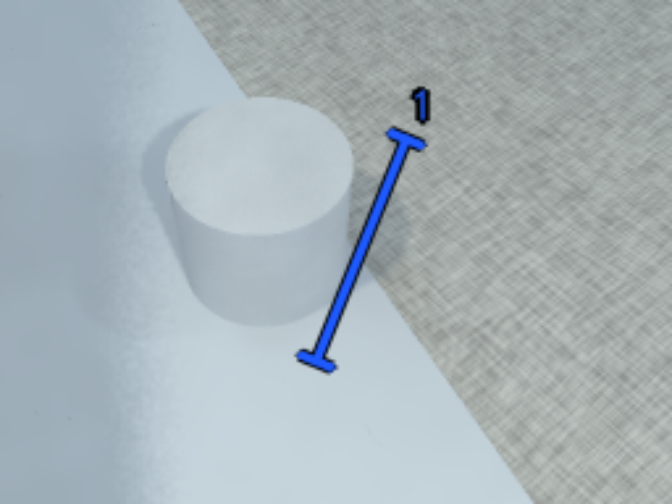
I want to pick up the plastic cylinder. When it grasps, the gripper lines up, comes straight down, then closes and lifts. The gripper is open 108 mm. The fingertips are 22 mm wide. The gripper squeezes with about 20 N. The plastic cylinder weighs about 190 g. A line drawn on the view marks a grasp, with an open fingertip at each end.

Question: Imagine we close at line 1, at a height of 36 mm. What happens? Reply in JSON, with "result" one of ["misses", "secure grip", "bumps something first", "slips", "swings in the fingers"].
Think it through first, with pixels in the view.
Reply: Open fingertips: [316, 361] and [406, 139]
Way in: clear.
The fingers overlap it by 23 mm from their tips.
They meet a corner or a slope.
That's too steep for friction to hold.
Answer: {"result": "slips"}
